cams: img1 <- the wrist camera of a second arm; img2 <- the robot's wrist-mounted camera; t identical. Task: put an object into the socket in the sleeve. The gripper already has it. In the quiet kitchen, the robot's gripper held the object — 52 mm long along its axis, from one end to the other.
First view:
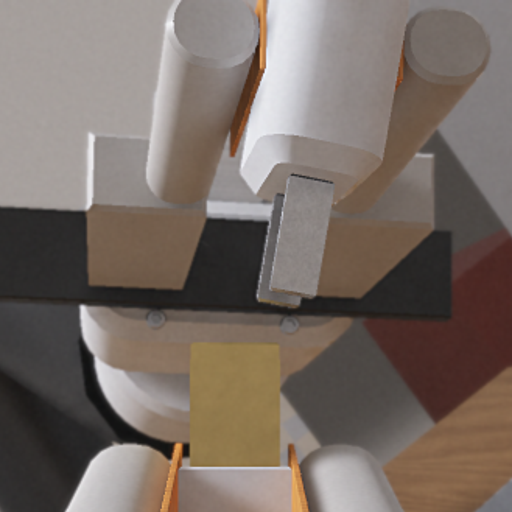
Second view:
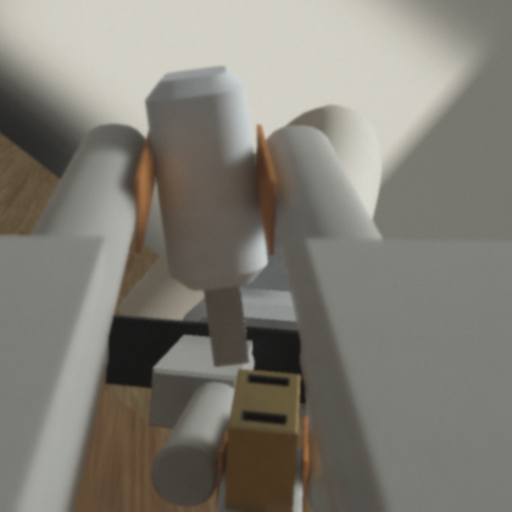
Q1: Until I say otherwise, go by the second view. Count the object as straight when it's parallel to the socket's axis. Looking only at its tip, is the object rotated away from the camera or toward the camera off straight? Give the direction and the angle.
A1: Toward the camera, 6°
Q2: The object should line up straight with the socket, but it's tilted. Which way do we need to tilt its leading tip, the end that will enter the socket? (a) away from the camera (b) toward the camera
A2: a
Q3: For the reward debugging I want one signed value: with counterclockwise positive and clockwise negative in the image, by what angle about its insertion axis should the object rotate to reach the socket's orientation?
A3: -7°
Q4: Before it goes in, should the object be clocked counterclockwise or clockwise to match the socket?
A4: clockwise
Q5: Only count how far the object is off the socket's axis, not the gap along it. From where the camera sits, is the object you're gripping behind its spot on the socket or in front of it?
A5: Behind
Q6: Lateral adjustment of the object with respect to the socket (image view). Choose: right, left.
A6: Right
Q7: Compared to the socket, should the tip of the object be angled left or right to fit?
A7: Left.
